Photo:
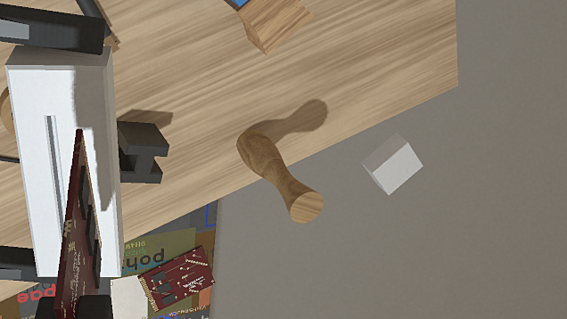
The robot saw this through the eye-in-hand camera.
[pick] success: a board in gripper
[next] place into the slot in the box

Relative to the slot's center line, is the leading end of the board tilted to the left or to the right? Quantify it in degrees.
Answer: Left, 5 deg
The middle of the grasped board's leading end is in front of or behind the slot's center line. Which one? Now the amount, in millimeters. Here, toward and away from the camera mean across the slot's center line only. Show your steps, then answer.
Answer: Leading end at [90, 190], slot at [58, 184]
Gap along the axis ≈ 15.7 mm
Pushed straight in, it lands at [96, 162]
Its miss has a component of 31.1 px toward the viewer
Scale that way ≈ 2.82 px/mm
Offset = 31.1 / 2.82 = 11.0 mm
Final answer: In front, 11.0 mm
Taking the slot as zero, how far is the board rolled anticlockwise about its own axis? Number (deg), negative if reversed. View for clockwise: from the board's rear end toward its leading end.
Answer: +1
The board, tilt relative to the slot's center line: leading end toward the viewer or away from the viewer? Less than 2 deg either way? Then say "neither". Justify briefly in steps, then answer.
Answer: If it were straight, the board would be seen about 33° from end-on
It's seen about 45° from end-on
Its rear end leans 45 - 33 = 12° away from the viewer, so its leading end points toward the viewer
Final answer: Toward
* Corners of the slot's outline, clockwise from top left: [46, 116], [53, 116], [68, 244], [62, 244]
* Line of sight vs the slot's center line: 33 deg
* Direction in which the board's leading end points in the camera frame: [-0.04, -0.74, 0.67]
